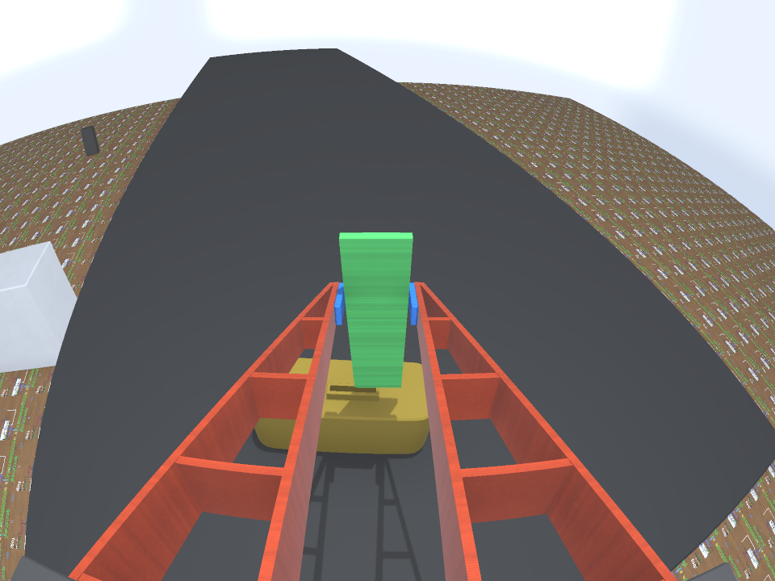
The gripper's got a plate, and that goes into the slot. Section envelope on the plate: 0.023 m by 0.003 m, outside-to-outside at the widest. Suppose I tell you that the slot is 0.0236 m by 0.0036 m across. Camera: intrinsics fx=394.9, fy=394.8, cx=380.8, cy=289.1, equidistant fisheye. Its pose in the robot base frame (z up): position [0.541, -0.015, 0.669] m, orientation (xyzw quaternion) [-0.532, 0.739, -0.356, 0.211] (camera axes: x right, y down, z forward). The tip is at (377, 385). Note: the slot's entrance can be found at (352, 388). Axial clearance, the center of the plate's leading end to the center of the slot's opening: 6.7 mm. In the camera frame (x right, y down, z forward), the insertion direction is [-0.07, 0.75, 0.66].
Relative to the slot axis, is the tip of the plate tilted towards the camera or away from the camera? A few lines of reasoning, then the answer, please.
If it were straight, the plate would be seen about 35° from end-on
It's seen about 29° from end-on
Its top leans 35 - 29 = 6° towards the camera, so its tip points away from the camera
=> Away

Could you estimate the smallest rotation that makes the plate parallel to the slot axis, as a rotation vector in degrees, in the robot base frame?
[6, 4, 0]

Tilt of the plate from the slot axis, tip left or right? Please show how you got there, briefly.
Tip at (377, 385)
50 mm back along its center line: (377, 323)
If it were straight, that would be at (385, 314)
The difference has a component of 8.1 px left
At about 2.51 px/mm, that's 8.1 / 2.51 = 3.2 mm
Its top leans asin(3.2 / 50) = 4° that way, so its tip points right
=> Right

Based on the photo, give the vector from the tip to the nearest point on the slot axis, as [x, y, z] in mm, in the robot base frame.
[5.8, 11.0, 0.0]

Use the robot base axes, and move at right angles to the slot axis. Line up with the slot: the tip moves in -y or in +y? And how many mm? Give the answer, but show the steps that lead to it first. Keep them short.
Move right ≈ -12.4 mm, along [-0.37, -0.93, 0.00]
Move away from the camera ≈ 1.3 mm, along [0.93, -0.37, 0.00]
y: -12.4 × -0.93 + 1.3 × -0.37 = 11.1 mm
=> 11.1 mm +y

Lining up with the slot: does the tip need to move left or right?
Left

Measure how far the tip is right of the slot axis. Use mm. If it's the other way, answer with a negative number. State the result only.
12.4

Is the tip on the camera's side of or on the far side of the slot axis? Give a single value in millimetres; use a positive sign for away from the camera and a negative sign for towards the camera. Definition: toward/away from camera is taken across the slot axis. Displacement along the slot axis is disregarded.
-1.3

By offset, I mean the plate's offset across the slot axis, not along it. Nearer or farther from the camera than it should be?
nearer

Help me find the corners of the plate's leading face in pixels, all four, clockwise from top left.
(354, 382), (401, 382), (401, 387), (354, 387)

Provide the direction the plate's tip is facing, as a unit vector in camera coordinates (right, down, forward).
[0.00, 0.68, 0.73]

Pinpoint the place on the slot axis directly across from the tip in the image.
(353, 381)

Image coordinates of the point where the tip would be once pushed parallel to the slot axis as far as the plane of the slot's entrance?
(377, 392)
